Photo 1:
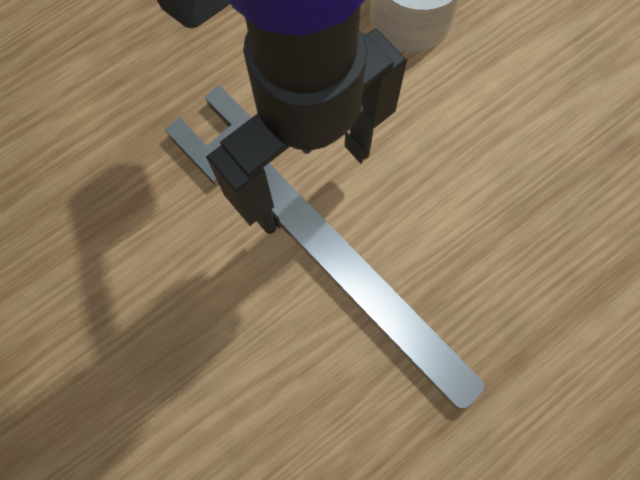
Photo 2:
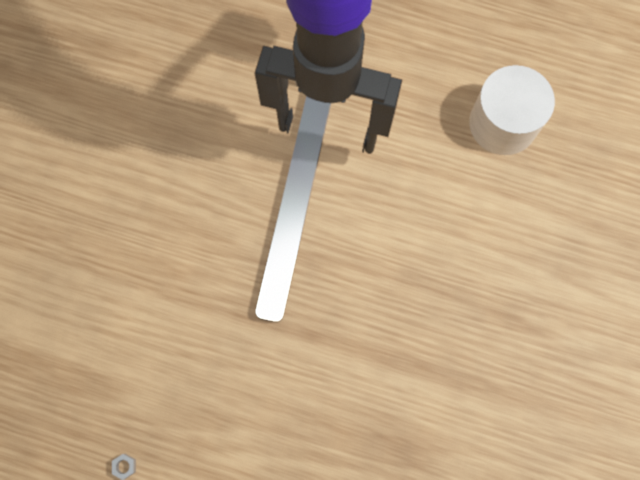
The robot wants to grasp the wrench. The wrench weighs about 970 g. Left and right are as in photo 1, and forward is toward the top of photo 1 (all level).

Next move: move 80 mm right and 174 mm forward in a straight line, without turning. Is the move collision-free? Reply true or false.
false
